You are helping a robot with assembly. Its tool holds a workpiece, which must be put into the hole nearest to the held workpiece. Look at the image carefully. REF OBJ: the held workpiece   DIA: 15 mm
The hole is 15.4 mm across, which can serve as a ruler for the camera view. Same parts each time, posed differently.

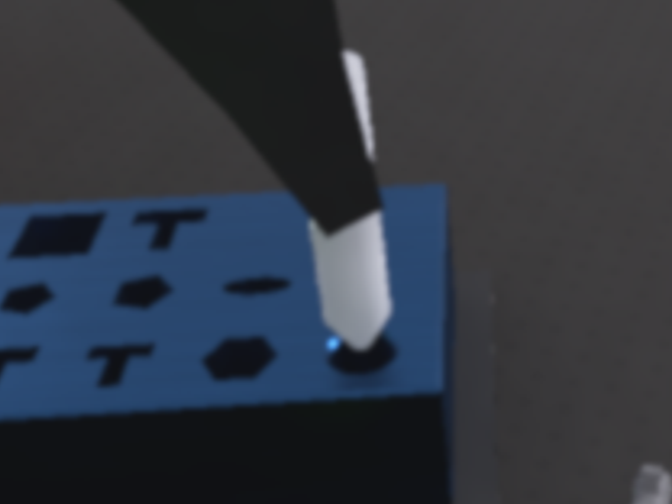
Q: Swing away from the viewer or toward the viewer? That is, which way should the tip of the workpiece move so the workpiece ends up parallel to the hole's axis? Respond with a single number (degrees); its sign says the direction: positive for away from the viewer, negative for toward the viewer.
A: 1

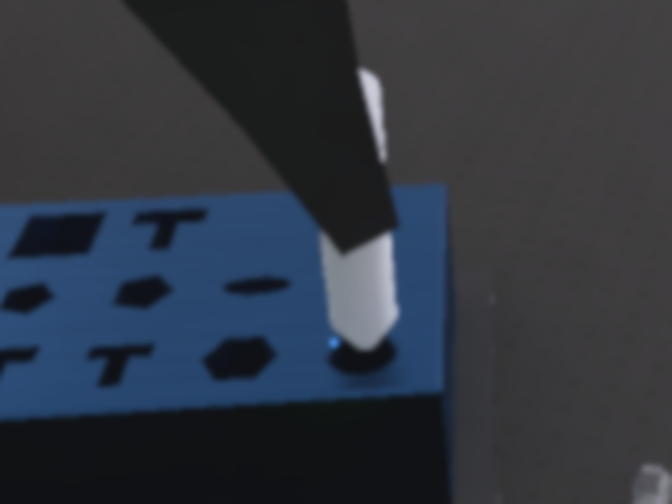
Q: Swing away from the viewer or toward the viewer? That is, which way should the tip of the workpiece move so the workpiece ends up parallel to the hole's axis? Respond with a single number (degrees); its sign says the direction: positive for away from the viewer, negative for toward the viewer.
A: -6

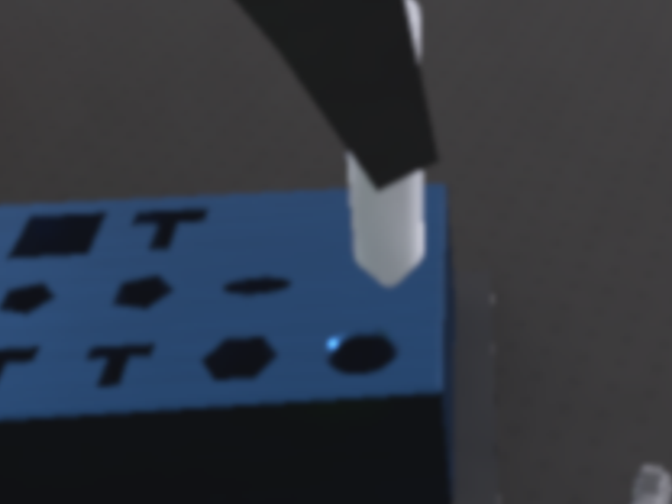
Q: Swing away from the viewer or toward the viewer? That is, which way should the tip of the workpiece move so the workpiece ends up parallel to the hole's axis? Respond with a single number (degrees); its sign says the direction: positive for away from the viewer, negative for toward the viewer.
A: -10

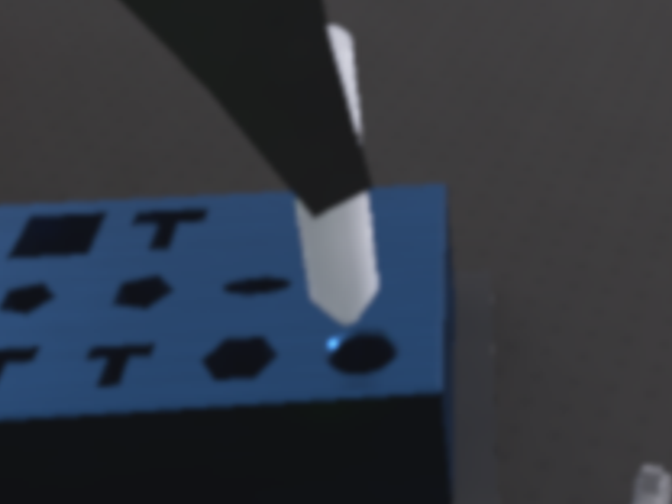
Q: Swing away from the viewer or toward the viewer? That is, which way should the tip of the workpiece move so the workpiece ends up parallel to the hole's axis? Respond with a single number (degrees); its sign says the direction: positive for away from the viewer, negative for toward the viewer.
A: -4
